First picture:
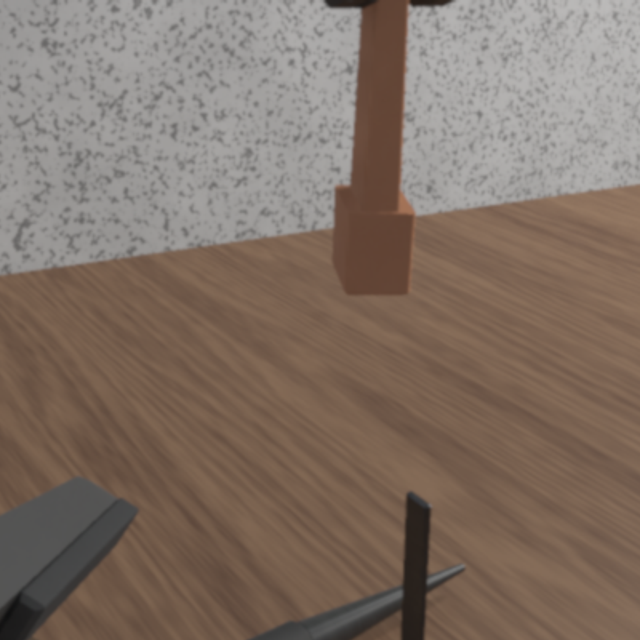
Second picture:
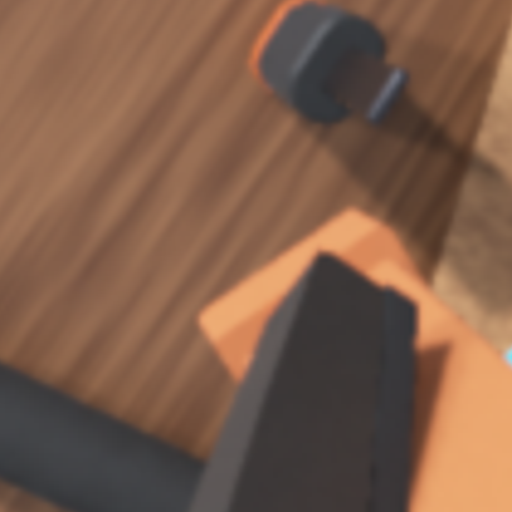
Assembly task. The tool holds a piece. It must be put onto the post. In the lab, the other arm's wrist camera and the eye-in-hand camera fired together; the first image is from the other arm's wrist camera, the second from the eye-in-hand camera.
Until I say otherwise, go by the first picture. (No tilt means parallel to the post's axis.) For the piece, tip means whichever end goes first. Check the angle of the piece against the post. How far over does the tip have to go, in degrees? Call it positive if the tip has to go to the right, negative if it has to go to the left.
+2.0°
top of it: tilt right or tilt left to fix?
left
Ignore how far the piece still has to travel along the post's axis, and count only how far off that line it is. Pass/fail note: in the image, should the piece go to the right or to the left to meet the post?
To the right
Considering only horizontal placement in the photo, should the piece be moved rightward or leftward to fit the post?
It should be moved rightward.
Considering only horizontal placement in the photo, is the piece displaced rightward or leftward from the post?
It's displaced leftward.
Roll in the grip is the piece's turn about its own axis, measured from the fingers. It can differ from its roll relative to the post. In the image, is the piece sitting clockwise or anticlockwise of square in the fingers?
clockwise
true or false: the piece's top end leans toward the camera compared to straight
true
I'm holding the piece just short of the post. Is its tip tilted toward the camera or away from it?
Away from the camera.
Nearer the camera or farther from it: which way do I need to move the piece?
Nearer the camera.
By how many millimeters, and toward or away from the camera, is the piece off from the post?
14 mm away from the camera.
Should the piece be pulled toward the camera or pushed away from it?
pulled
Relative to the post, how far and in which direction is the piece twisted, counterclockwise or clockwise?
It's twisted 23.4° clockwise.
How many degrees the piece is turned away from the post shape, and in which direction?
23.4° clockwise
